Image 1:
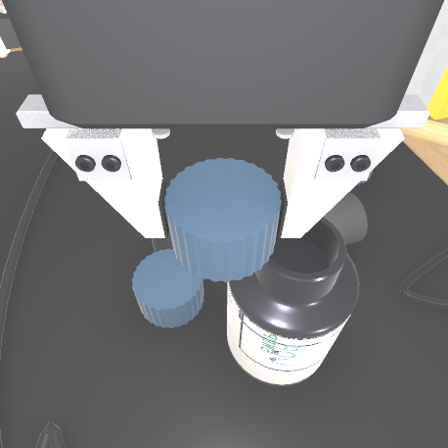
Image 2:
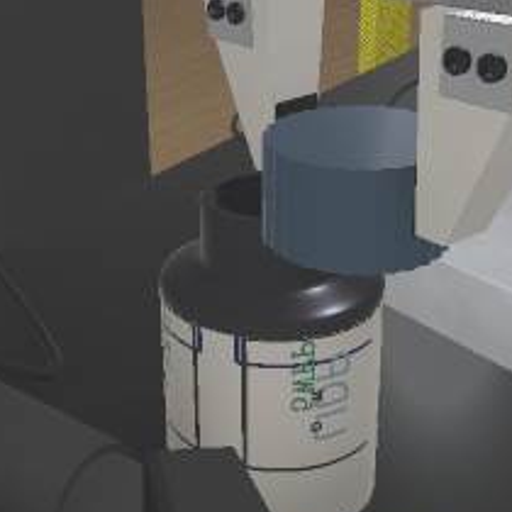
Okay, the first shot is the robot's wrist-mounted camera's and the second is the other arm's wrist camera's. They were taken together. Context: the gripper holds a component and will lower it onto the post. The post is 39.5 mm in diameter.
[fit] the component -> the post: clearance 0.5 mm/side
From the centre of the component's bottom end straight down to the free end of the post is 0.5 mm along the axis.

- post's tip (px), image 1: [301, 241]
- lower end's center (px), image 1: [223, 237]
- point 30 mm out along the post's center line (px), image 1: [314, 193]
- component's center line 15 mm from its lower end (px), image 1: [223, 215]
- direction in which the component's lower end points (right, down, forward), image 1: [0.02, 0.67, 0.75]
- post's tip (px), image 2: [269, 194]
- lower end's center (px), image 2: [353, 233]
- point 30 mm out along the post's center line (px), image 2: [269, 92]
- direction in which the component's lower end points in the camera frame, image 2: [0.10, 0.91, 0.41]
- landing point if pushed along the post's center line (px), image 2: [353, 235]
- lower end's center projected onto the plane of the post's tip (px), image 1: [223, 238]
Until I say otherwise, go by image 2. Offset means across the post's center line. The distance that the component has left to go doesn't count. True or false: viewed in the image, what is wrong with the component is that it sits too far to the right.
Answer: True
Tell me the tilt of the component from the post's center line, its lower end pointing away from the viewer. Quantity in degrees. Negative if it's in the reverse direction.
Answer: +1
